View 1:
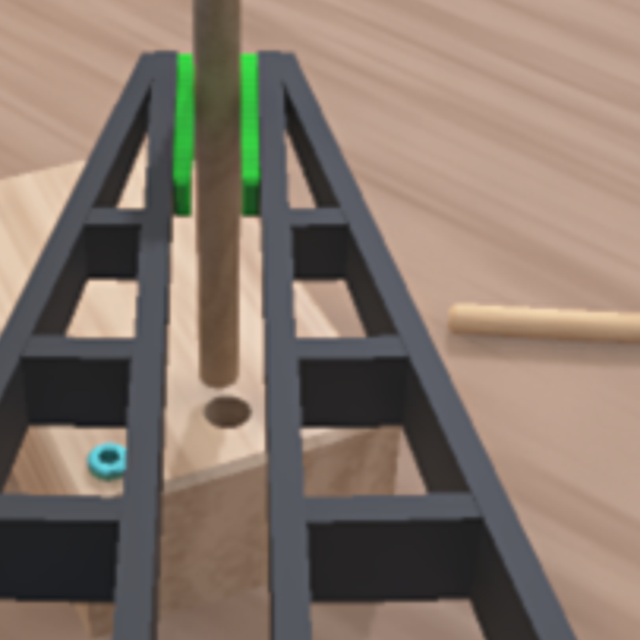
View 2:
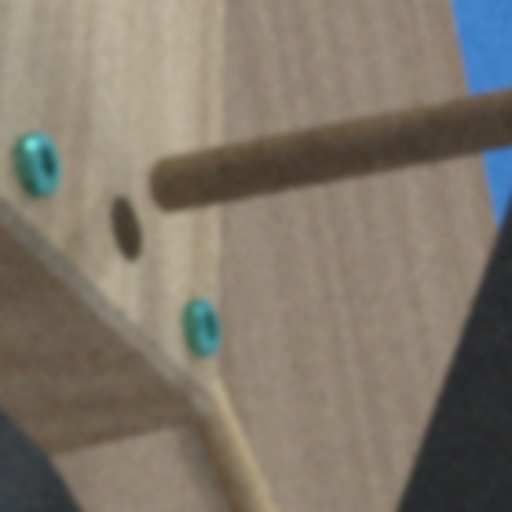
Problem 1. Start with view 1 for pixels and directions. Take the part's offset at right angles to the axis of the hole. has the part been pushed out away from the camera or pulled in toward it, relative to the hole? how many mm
pushed out away from the camera, 3.3 mm
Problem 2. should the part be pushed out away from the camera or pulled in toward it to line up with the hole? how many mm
pulled in toward the camera, 3.3 mm
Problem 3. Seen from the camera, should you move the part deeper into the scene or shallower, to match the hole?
Shallower
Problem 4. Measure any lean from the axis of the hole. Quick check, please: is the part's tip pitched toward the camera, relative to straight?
No
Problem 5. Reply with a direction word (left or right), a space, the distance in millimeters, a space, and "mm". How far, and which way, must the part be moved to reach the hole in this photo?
right 1.0 mm
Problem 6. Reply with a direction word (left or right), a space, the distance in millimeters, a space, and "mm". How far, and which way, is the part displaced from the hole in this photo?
left 1.0 mm
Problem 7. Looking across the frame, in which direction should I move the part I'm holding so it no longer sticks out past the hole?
To the right.
